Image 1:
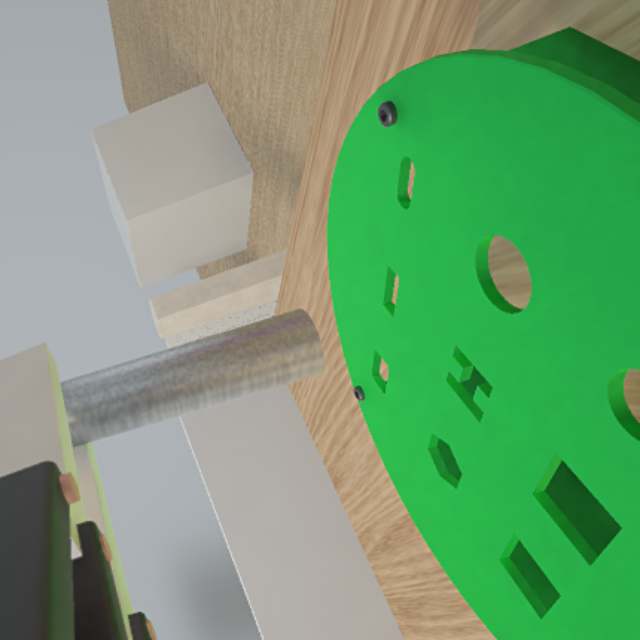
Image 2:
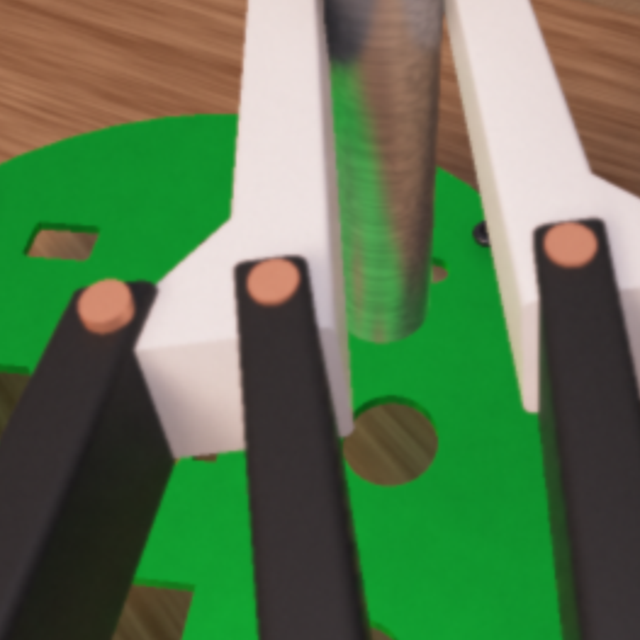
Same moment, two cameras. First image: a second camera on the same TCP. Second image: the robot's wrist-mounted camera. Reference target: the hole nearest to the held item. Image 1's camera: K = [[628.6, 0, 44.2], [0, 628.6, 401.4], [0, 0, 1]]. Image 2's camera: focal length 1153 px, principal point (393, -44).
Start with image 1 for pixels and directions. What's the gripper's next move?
Swing the held item's back end 2° down in the image, pivoting on its leading end. Move the held item 1.0 mm farther from the camera. Then push it straight in.
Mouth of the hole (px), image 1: (501, 274)
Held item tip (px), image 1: (308, 341)
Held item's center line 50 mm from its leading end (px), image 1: (102, 403)
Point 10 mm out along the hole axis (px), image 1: (456, 290)
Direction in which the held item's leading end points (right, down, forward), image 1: [0.95, -0.29, -0.10]
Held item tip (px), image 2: (382, 301)
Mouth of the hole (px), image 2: (390, 439)
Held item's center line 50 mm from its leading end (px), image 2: (383, 82)
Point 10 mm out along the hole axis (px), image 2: (387, 410)
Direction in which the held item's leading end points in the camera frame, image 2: [-0.01, 0.80, 0.60]
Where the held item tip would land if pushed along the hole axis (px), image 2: (392, 443)
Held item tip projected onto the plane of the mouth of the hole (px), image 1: (504, 274)
